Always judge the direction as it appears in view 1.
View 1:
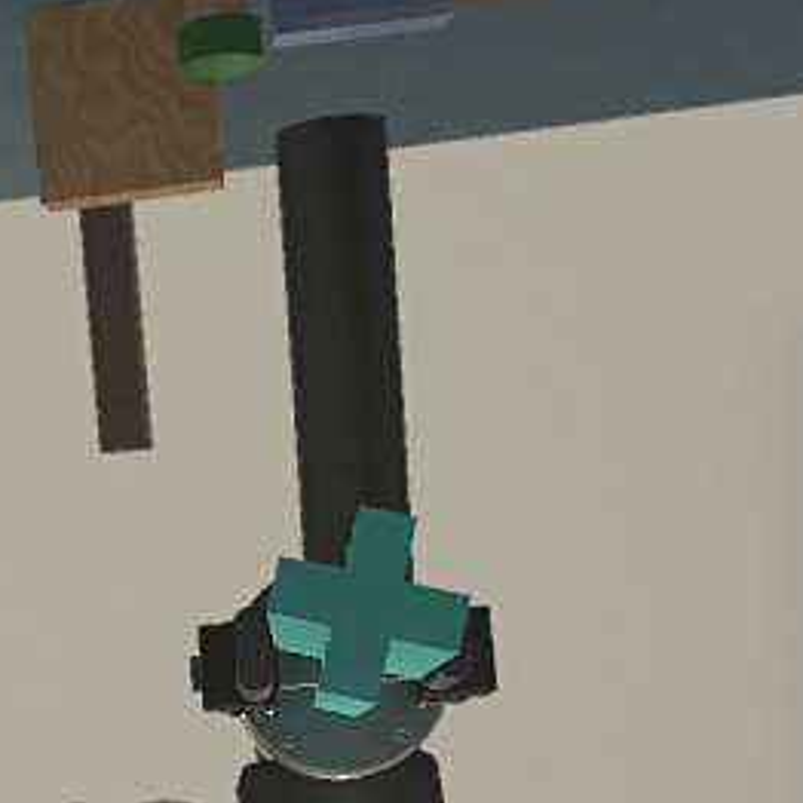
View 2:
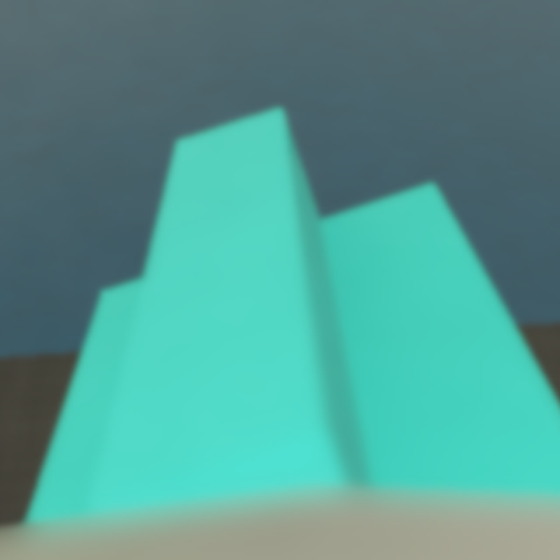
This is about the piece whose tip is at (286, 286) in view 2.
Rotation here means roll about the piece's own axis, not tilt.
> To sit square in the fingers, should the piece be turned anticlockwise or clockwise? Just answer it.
Anticlockwise
